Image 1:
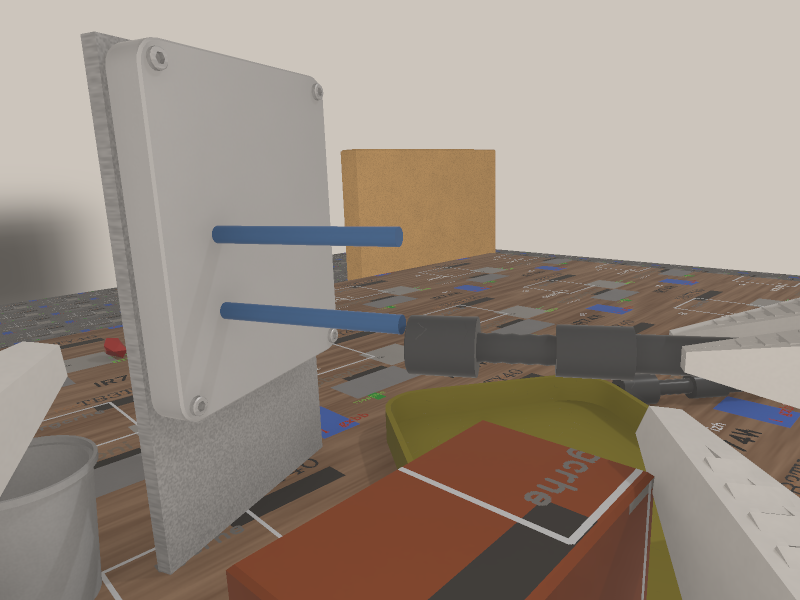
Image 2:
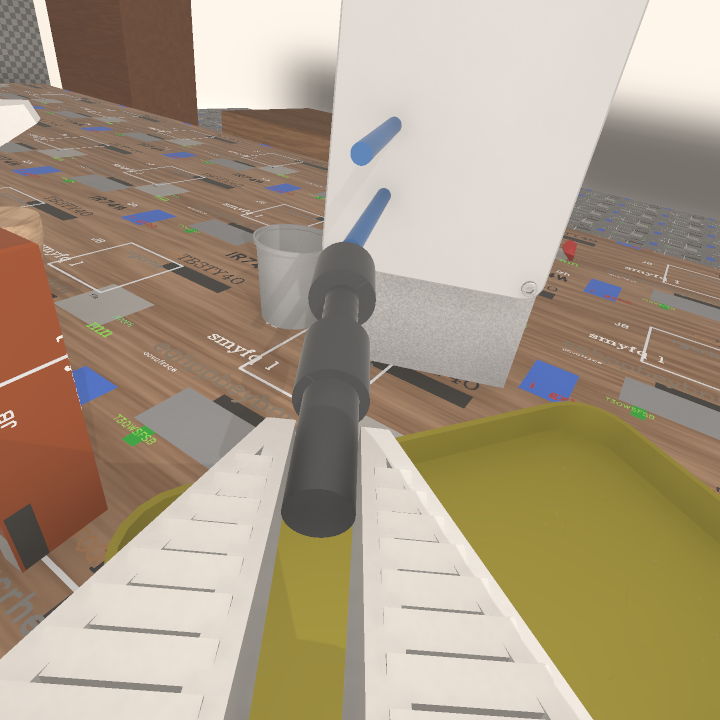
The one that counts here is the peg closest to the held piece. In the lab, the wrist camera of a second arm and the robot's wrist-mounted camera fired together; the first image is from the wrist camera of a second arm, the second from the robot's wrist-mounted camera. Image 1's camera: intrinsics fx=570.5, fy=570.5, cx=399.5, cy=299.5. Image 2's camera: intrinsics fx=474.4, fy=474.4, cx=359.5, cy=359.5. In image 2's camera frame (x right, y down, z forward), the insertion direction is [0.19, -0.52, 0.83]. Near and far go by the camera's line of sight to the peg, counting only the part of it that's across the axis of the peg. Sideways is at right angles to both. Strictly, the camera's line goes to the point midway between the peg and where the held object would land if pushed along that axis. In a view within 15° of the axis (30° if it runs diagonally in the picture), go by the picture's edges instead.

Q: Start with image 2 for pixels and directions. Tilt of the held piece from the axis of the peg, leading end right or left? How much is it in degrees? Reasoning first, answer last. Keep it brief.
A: Leading end at (345, 270)
50 mm back along its center line: (333, 382)
If it were straight, that would be at (284, 373)
The difference has a component of 45.3 px right
At about 5.63 px/mm, that's 45.3 / 5.63 = 8.0 mm
Its rear end leans asin(8.0 / 50) = 9° that way, so its leading end points left
=> Left, 9 deg
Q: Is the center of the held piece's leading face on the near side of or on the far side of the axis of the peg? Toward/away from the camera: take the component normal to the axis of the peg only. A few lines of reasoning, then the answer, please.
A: Image 2: leading end at (345, 270), peg at (350, 248)
Image 1: leading end at (410, 344), peg at (402, 324)
Let g be the gap along the axis, d the offset away from image 2's camera, and s the offset to the right in image 2
s ≈ 1.8 mm
In image 2 it looks 5.4 mm out along the axis: 0.38 g + 0.92 d - 0.02 s = 5.4
In image 1 it looks 2.6 mm out along the axis: 0.92 g - 0.05 d + 0.39 s = 2.6
Solving: g = 2.3 mm, d = 4.9 mm
=> Far side
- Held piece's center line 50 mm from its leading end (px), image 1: (608, 352)
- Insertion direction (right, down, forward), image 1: [-0.91, -0.06, 0.40]
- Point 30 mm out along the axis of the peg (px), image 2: (321, 295)
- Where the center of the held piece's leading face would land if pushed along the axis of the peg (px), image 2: (347, 267)
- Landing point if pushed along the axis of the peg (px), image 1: (402, 343)
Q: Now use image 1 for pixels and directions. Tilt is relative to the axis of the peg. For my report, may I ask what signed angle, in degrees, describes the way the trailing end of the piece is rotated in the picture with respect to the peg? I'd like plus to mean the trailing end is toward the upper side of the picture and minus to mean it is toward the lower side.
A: +3°
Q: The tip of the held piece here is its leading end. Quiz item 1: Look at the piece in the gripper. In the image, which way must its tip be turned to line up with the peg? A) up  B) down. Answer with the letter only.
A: A
